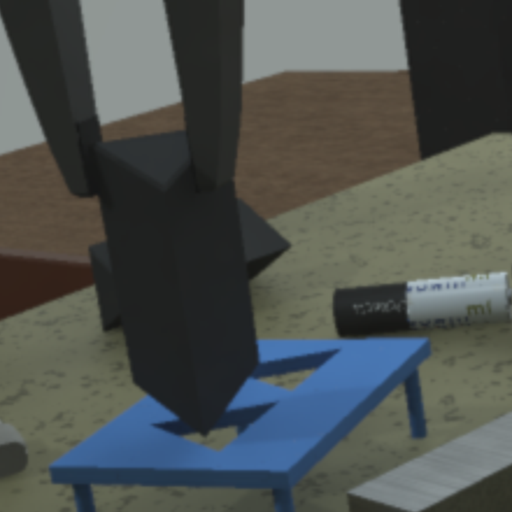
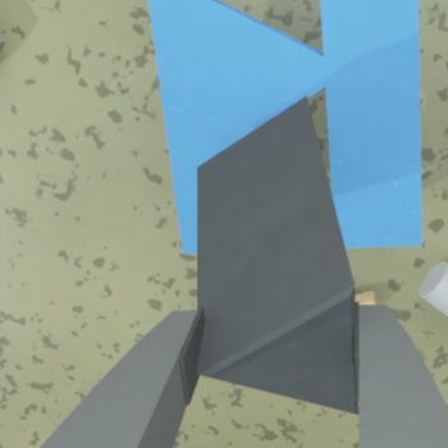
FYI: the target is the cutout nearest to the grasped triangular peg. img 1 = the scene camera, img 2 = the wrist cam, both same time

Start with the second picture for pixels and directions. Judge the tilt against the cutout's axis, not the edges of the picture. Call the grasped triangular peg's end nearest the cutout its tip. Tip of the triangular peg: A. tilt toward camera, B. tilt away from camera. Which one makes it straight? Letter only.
B
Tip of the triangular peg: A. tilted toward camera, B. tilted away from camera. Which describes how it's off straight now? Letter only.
A
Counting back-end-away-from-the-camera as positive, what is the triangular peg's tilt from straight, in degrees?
11 degrees
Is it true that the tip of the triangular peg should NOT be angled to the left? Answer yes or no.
yes
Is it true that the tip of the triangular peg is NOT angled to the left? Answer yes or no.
no
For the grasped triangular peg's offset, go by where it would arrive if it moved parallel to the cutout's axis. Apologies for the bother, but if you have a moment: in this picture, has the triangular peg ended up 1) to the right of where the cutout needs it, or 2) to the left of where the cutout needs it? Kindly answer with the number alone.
2
